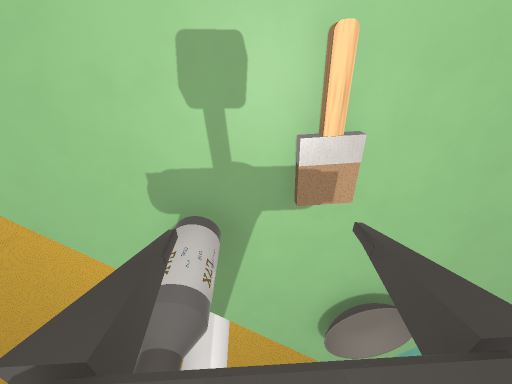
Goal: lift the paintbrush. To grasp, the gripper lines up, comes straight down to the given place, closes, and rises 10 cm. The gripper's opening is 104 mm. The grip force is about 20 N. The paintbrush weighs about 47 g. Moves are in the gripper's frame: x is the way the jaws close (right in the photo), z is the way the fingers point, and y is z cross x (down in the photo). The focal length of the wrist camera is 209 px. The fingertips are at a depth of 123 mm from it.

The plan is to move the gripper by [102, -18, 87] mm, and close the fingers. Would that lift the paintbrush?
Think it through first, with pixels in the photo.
Open fingertips: [312, 150] and [421, 148]
Their height above the table: 8 mm
Way in: a finger hits the paintbrush at [312, 149].
Answer: No.
